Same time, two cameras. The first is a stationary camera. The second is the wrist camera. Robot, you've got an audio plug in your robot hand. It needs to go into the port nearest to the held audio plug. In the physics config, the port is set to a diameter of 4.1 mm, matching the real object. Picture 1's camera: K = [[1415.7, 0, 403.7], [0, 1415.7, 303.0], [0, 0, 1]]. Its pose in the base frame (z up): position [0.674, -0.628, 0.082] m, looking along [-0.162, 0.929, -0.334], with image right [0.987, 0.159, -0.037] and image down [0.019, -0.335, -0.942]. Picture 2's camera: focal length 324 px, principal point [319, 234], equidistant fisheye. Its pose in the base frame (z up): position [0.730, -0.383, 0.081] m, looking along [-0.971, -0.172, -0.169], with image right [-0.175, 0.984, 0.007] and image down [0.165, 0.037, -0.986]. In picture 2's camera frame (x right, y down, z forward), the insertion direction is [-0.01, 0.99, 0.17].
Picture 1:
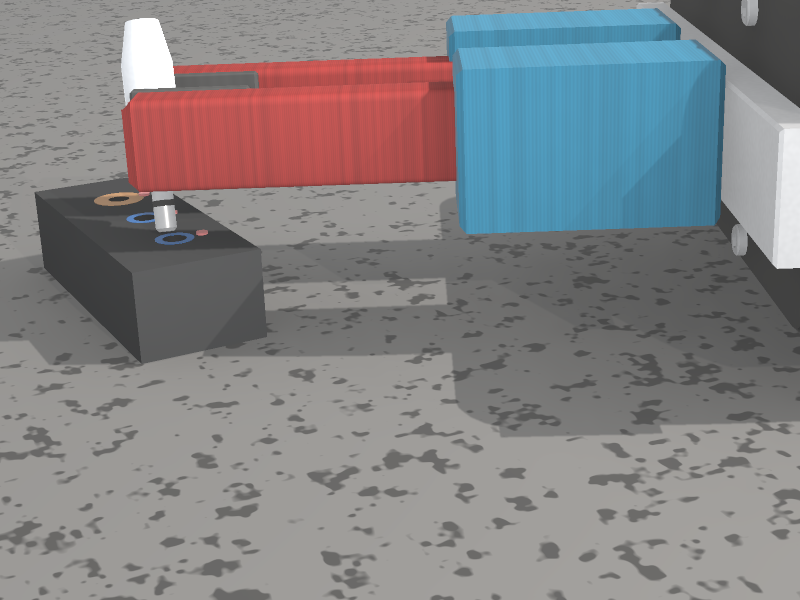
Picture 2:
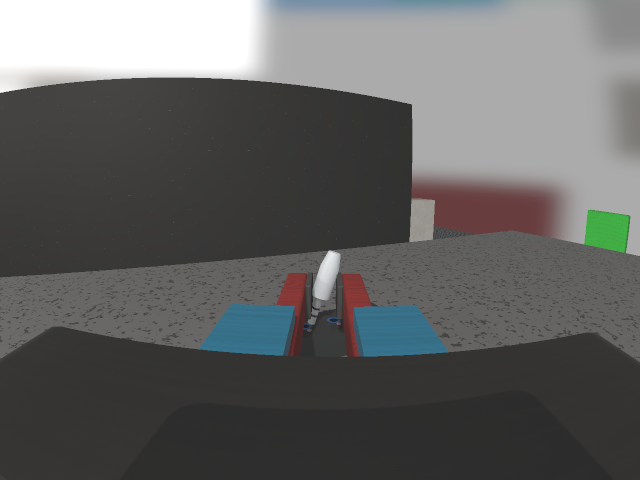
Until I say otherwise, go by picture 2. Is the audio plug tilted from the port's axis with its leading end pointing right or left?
Left

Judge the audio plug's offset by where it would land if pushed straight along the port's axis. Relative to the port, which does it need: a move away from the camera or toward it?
toward

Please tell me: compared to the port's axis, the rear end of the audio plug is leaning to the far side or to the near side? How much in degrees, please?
Far side, 4°

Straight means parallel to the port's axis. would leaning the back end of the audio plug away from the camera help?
no

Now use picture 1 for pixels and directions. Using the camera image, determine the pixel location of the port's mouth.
[174, 238]

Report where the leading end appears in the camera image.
[166, 231]

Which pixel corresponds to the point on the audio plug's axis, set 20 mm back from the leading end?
[152, 112]

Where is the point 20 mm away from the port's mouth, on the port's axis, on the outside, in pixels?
[163, 119]

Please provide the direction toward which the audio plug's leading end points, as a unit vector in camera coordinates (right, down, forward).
[0.11, 0.99, 0.03]

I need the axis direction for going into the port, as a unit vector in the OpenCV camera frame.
[0.04, 0.94, 0.33]

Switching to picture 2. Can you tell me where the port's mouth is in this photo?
[304, 326]

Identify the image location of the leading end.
[310, 323]

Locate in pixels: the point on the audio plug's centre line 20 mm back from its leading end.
[324, 284]

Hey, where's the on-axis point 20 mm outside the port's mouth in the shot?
[304, 285]

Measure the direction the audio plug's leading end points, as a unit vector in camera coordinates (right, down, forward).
[-0.31, 0.95, 0.09]

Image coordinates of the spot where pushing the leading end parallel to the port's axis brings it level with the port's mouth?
[310, 324]

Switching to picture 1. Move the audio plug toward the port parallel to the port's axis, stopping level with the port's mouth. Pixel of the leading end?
[167, 234]

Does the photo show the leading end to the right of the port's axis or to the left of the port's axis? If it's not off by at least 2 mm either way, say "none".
none

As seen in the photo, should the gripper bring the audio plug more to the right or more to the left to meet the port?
It should bring it more to the right.
